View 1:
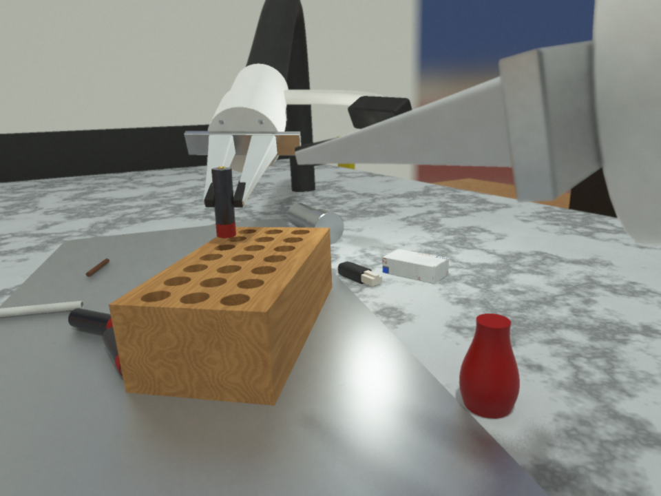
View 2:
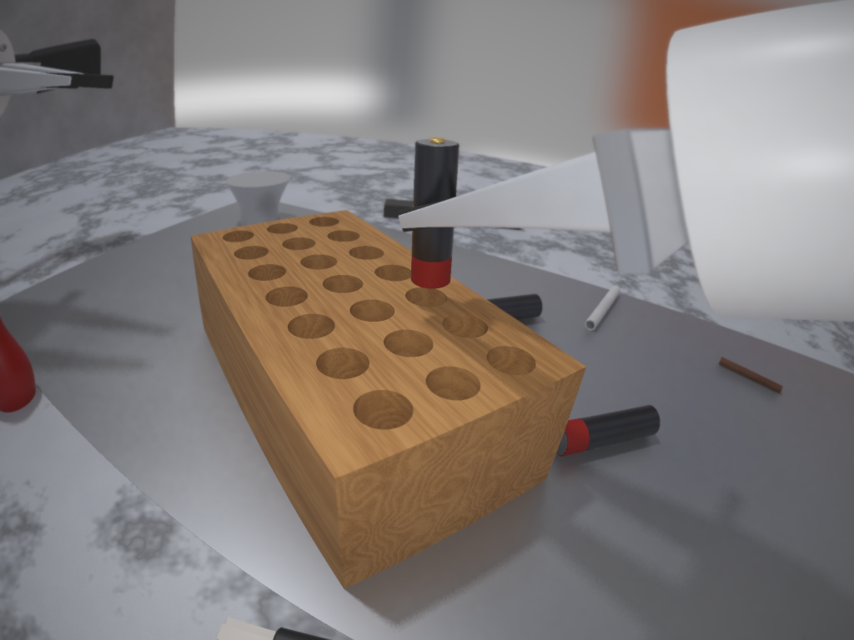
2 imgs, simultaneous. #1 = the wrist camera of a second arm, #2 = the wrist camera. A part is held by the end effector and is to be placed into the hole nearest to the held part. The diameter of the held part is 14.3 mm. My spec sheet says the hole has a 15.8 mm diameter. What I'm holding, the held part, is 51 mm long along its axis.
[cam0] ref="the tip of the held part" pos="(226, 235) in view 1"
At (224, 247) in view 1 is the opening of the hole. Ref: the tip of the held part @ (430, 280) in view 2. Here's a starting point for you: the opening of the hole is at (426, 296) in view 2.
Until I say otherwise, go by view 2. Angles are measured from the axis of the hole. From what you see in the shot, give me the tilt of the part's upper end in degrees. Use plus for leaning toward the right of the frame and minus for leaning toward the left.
-3°
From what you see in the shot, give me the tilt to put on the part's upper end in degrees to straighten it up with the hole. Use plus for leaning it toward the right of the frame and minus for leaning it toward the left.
3°
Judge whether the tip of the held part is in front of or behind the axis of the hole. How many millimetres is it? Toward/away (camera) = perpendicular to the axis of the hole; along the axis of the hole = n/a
In front, 2.9 mm
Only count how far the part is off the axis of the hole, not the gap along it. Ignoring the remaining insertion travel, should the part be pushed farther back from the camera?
Yes.
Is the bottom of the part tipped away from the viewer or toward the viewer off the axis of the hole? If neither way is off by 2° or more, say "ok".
ok
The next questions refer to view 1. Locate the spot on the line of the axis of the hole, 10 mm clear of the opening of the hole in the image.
(223, 234)
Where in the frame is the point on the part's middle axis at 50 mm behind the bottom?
(221, 168)
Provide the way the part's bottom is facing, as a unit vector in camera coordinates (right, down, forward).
[0.00, 0.95, 0.32]
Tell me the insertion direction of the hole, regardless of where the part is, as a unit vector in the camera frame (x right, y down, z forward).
[0.04, 0.96, 0.29]
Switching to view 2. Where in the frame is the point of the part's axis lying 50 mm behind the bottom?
(437, 142)
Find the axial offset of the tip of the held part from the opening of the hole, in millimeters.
8.3 mm
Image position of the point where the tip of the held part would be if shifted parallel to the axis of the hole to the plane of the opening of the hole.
(428, 300)
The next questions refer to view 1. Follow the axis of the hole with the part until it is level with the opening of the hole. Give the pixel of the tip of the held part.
(227, 246)
